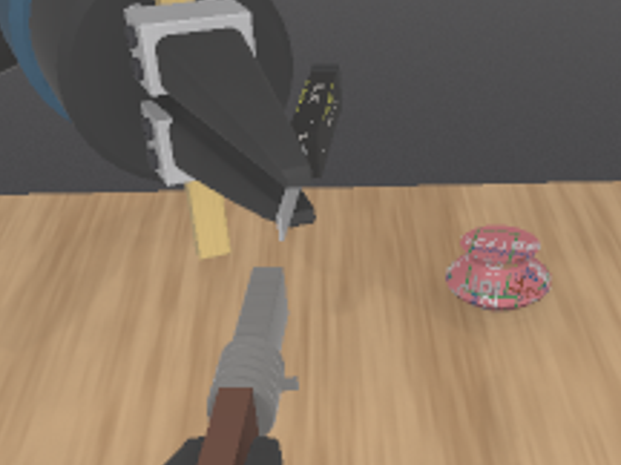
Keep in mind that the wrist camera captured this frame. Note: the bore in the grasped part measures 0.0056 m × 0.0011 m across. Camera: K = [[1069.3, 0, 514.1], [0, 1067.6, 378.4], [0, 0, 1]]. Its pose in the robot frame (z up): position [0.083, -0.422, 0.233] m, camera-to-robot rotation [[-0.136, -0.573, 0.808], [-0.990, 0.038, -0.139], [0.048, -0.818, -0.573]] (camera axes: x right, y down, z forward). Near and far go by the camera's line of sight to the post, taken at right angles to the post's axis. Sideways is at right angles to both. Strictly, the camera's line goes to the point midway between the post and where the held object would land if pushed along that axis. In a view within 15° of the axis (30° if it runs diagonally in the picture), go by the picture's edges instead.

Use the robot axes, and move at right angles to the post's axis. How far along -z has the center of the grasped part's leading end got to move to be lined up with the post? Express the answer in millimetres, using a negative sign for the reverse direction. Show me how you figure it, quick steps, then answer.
Move right ≈ -1.8 mm, along [-0.10, -0.94, -0.34]
Move farther from the camera ≈ 0.6 mm, along [0.01, 0.34, -0.94]
z: -1.8 × -0.34 + 0.6 × -0.94 = 0.0 mm
So: 0.0
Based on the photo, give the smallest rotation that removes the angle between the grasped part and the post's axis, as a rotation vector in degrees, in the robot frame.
[0, 1, -2]
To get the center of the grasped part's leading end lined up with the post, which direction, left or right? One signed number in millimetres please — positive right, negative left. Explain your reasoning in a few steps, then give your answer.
Leading end at [270, 290], post at [280, 229]
Gap along the axis ≈ 24.4 mm
Pushed straight on, it lands at [290, 229]
Its miss has a component of 9.7 px right
Scale that way ≈ 5.33 px/mm
Offset = 9.7 / 5.33 = 1.8 mm
So: -1.8
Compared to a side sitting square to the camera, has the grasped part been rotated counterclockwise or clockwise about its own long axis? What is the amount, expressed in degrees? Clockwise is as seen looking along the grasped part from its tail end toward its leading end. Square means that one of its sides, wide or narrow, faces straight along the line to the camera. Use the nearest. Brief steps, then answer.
Across its leading end, its midline runs from [255, 291] to [286, 290]
Square to the camera, that would run from [255, 287] to [285, 294]
So it's rolled about 18° counterclockwise
So: Counterclockwise, 18 degrees
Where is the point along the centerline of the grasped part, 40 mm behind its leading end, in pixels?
[236, 430]
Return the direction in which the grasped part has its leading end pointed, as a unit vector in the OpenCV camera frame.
[-0.06, -0.57, 0.82]
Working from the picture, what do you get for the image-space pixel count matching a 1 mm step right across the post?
5.3
